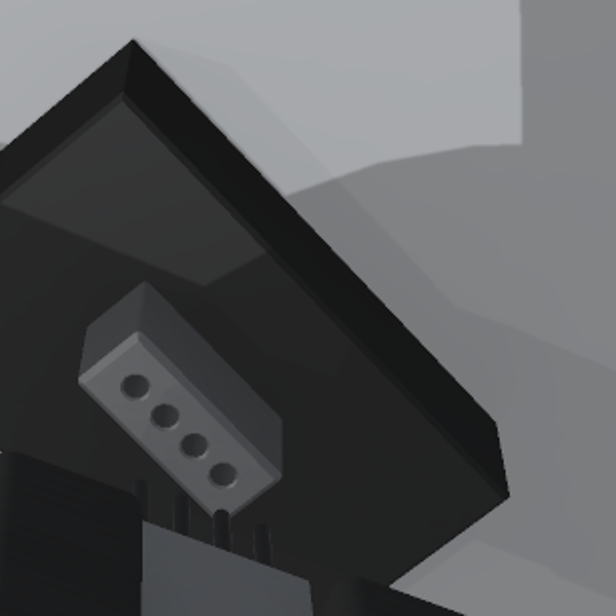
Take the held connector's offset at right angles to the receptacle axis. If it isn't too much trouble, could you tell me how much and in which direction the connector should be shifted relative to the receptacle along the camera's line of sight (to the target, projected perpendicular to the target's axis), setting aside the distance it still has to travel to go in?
4 mm toward the camera

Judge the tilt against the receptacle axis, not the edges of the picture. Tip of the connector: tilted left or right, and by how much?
Left by 3°

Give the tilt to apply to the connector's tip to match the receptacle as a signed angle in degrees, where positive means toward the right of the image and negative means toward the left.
+3°

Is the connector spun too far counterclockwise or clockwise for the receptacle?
Counterclockwise

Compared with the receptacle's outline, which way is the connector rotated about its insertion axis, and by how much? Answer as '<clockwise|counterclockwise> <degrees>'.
counterclockwise 25

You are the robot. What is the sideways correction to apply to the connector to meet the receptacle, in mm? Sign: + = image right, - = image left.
-2 mm

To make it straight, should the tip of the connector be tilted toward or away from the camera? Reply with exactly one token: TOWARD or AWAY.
AWAY

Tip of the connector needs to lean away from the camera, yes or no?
Yes

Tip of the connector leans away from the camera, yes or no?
No
